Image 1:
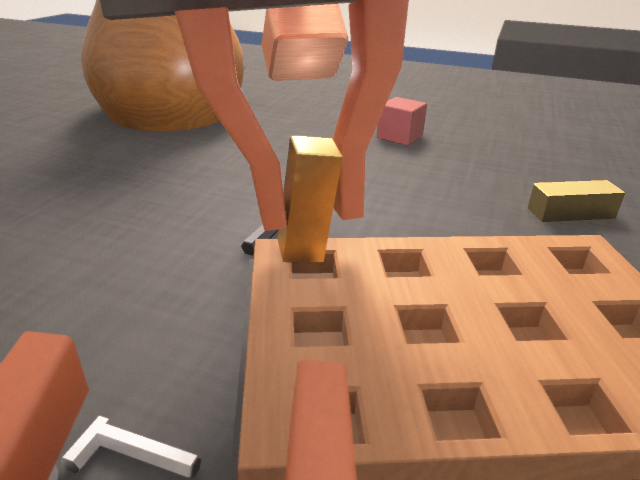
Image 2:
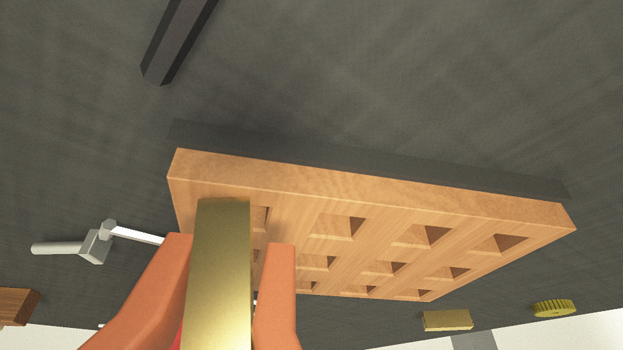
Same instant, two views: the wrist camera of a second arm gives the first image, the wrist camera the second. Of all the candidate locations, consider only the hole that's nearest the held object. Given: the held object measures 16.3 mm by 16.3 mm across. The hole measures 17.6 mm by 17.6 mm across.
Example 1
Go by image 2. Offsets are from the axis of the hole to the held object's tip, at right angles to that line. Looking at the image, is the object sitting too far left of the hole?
Yes
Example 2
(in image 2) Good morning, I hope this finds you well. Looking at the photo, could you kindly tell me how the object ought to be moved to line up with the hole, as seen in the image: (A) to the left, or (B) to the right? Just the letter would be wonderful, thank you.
B
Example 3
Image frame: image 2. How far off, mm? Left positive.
6 mm
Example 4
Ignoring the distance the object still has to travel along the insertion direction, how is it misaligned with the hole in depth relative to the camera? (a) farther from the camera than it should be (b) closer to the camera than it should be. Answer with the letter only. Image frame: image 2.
b
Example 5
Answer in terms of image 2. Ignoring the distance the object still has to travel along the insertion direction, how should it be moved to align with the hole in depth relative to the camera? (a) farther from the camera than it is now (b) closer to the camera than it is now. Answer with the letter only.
a
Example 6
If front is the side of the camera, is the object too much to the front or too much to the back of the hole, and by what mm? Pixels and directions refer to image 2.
Too much to the front, 7 mm.
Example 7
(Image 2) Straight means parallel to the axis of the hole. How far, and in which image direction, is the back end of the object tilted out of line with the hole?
7° to the right
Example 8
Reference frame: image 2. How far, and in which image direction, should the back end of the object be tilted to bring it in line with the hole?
7° to the left
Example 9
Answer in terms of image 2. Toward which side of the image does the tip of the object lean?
Left
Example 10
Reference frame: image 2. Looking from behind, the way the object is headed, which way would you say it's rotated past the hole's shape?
Counterclockwise.
